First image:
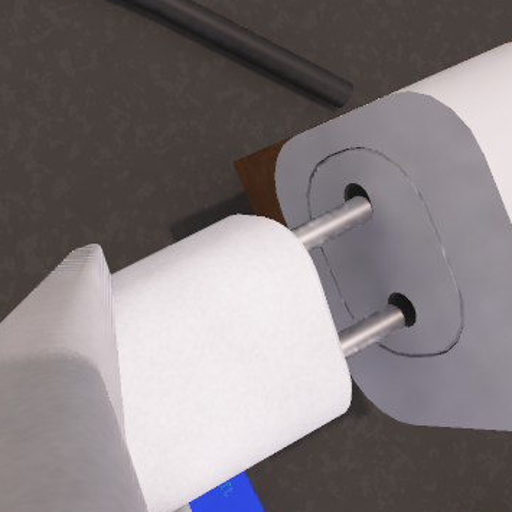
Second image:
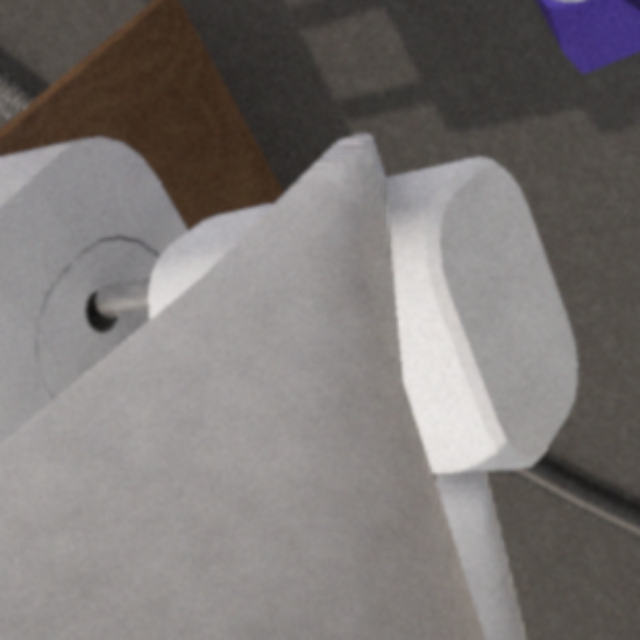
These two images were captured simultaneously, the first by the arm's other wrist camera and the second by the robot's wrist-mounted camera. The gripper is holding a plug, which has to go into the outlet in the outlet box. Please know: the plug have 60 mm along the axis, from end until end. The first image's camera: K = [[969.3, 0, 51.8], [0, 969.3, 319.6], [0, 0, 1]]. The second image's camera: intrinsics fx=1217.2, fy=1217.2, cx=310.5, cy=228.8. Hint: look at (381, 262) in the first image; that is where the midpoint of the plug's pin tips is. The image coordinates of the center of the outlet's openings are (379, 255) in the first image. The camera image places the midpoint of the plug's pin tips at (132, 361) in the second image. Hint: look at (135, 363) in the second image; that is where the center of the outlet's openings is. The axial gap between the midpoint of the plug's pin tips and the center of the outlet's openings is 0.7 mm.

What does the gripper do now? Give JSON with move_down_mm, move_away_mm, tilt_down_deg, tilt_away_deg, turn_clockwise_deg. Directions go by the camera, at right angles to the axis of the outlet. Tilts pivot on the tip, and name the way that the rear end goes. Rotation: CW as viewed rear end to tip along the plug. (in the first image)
{"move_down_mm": -1.1, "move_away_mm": 0.6, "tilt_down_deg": -1, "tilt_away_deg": -4, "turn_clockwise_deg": -12}
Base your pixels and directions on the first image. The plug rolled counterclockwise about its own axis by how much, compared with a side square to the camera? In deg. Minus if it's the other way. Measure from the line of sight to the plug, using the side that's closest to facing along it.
-23
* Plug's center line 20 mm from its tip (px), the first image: (280, 316)
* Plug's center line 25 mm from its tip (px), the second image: (269, 342)
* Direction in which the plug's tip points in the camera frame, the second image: [-0.79, 0.16, 0.59]
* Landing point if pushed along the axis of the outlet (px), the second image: (129, 361)
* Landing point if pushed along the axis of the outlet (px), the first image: (384, 260)
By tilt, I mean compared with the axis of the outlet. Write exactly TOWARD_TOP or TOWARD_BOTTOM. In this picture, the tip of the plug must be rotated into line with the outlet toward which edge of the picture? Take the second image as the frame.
TOWARD_TOP
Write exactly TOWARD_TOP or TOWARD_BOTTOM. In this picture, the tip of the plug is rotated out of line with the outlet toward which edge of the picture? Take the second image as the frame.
TOWARD_BOTTOM
